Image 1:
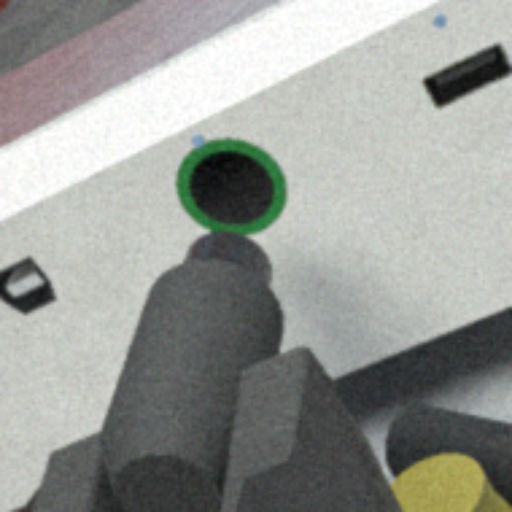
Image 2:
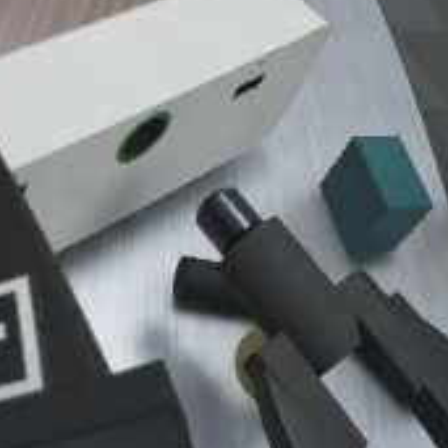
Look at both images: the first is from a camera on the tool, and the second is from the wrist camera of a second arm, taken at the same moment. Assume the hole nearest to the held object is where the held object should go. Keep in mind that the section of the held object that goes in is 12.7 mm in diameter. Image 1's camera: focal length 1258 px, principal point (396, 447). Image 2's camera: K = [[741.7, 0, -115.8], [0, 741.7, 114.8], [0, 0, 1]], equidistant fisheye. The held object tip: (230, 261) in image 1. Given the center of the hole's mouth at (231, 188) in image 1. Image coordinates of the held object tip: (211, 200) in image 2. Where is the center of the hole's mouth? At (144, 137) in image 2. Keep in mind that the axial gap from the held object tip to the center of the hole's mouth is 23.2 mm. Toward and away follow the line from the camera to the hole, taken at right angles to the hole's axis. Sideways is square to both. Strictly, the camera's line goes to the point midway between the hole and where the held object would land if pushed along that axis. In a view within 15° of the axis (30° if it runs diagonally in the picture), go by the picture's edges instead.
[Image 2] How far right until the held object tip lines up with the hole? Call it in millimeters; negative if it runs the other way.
-2.2
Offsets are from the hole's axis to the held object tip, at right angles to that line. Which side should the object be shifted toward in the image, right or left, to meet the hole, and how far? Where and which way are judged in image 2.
Left, 2.2 mm
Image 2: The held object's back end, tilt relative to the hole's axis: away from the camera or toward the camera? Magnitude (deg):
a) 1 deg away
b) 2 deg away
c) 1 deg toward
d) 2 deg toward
d
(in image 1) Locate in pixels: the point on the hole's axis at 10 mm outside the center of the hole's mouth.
(224, 222)
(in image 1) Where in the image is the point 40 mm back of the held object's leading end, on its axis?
(181, 444)
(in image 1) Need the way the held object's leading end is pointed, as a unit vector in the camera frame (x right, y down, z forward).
[0.05, -0.66, 0.75]
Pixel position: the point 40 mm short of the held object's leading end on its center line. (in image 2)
(316, 331)
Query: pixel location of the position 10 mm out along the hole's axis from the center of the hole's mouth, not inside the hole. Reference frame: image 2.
(169, 166)
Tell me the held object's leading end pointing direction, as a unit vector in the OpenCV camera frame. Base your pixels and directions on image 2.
[-0.43, -0.67, 0.61]
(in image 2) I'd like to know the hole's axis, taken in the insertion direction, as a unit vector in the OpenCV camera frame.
[-0.46, -0.67, 0.58]
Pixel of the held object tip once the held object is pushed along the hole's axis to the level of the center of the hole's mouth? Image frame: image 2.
(152, 133)
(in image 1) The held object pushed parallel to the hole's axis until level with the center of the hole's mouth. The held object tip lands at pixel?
(246, 180)
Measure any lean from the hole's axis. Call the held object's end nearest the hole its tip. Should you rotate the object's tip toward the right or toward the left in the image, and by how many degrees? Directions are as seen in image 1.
Toward the left, 2°
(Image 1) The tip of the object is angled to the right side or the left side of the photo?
It is angled to the right side.
